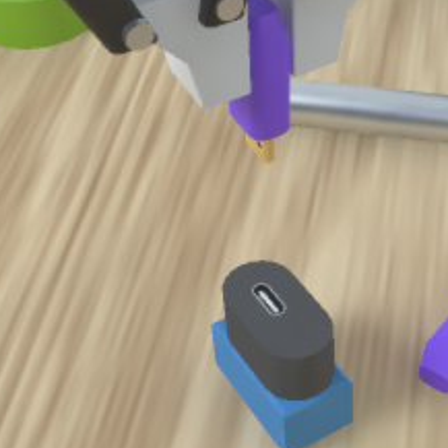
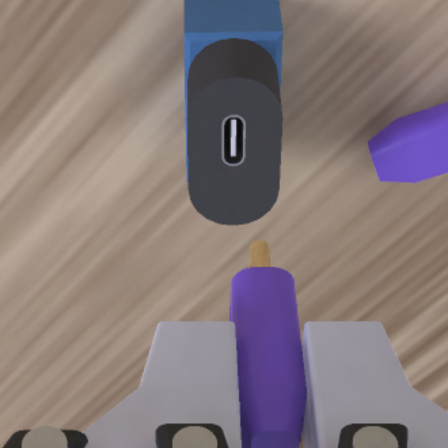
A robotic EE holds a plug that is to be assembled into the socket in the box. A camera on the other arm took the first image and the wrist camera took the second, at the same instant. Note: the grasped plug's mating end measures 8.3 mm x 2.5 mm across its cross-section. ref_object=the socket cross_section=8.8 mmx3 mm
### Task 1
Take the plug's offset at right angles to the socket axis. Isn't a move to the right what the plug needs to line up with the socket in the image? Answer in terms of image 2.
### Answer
No
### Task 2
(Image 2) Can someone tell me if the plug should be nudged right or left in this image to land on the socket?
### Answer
It should be nudged left.
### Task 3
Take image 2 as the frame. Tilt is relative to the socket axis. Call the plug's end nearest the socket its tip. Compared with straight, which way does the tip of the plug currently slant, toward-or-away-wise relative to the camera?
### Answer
Toward the camera
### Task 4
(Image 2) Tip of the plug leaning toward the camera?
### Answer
Yes
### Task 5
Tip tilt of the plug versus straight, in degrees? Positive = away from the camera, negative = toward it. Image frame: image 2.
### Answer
-3°
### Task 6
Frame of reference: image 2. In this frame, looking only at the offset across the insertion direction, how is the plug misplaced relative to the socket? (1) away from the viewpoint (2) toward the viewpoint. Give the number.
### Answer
2
